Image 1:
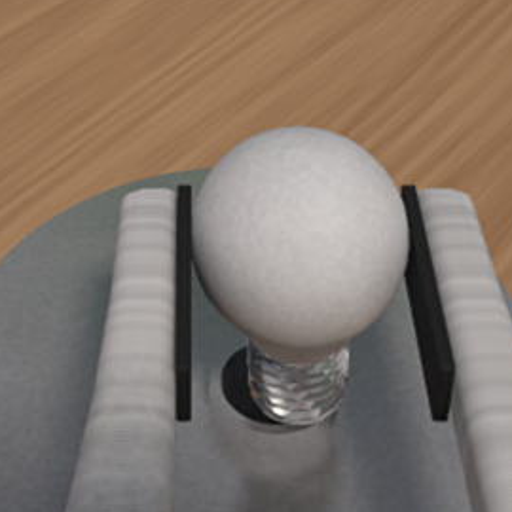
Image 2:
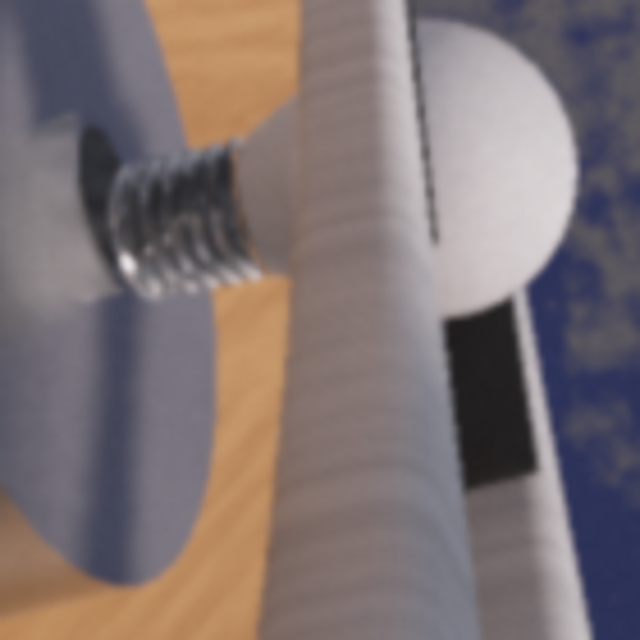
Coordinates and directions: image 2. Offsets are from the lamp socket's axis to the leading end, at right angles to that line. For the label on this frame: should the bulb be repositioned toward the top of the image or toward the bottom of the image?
Top
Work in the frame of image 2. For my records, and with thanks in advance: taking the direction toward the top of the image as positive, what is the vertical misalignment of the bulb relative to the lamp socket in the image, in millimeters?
-3.4 mm
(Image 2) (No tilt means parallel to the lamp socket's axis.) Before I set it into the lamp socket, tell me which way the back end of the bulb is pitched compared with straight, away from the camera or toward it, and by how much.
Toward the camera by 7°
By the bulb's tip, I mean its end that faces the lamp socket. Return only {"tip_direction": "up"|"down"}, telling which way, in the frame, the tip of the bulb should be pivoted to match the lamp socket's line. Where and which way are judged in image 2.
{"tip_direction": "down"}
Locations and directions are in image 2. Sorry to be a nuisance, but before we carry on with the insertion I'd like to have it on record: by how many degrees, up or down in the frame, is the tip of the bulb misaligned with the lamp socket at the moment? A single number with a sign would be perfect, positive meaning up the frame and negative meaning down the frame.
+2°
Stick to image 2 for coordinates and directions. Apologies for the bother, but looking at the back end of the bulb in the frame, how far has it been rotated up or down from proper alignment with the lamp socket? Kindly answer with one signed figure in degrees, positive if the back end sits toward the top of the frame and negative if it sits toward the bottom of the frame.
-2°
